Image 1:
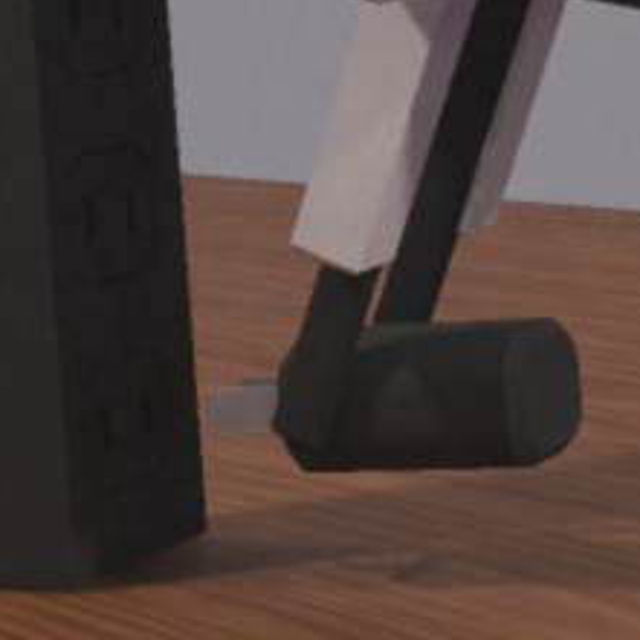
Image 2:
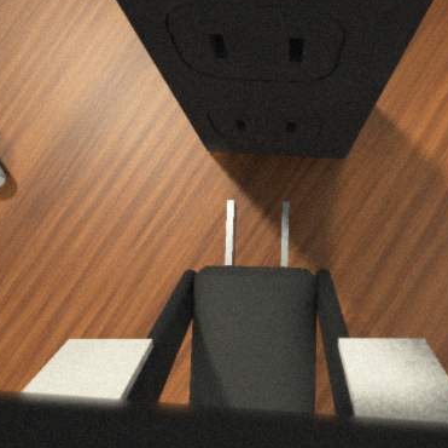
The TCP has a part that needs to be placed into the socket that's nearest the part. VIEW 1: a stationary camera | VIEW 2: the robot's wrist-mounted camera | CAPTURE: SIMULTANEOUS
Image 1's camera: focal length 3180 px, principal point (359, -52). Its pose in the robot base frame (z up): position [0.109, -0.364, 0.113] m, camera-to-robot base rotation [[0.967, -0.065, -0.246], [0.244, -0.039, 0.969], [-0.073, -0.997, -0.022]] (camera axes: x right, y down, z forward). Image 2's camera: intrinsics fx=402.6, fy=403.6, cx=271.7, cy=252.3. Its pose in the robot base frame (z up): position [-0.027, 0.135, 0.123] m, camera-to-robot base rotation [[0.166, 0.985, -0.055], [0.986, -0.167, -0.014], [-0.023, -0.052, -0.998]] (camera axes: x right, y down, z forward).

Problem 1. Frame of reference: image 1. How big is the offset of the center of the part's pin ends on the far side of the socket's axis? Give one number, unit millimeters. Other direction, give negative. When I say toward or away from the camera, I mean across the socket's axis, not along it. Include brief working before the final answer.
Image 1: leading end at (226, 402), socket at (126, 419)
Image 2: leading end at (259, 202), socket at (265, 126)
Let g be the gap along the axis, d the offset away from image 1's camera, and s the offset downward in image 1
s ≈ -3.1 mm
In image 1 it looks 16.3 mm out along the axis: 0.85 g + 0.53 d = 16.3
In image 2 it looks -0.4 mm across the axis (right is positive): 0.99 d - 0.13 s = -0.4
Solving: g = 19.7 mm, d = -0.8 mm
Answer: -0.8
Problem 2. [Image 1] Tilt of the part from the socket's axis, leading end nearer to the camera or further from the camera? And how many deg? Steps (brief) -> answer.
If it were straight, the part would be seen about 60° from end-on
It's seen about 62° from end-on
Its rear end leans 62 - 60 = 2° further from the camera, so its leading end points nearer to the camera
Answer: 2 degrees nearer
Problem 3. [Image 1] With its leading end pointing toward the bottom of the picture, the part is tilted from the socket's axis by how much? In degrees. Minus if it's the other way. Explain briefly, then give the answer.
Leading end at (226, 402)
50 mm back along its center line: (507, 392)
If it were straight, that would be at (503, 405)
The difference has a component of 13.3 px toward the top of the picture
At about 6.42 px/mm, that's 13.3 / 6.42 = 2.1 mm
Its rear end leans asin(2.1 / 50) = 2° that way, so its leading end points toward the bottom of the picture
Answer: 2
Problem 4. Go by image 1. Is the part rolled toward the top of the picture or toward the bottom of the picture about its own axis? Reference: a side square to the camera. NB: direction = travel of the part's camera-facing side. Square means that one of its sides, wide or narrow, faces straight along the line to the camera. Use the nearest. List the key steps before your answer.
Across its leading end, its midline runs from (224, 383) to (228, 421)
Square to the camera, that would run from (225, 382) to (226, 421)
So it's rolled about 9° toward the bottom of the picture
Answer: down
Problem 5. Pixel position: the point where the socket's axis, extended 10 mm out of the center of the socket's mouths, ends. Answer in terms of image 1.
(177, 420)
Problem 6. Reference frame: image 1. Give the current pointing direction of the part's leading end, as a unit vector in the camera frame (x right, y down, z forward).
[-0.90, 0.09, 0.43]
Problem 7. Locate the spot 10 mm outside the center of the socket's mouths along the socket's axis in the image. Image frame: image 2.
(262, 166)
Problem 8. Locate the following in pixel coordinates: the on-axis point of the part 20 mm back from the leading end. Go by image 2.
(256, 287)
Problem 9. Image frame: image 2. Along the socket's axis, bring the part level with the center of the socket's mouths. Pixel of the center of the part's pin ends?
(264, 121)
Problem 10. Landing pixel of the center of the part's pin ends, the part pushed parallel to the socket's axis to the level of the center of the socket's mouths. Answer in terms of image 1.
(124, 400)
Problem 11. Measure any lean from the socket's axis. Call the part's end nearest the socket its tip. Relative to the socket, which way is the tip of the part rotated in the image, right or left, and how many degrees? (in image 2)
Left, 2 degrees
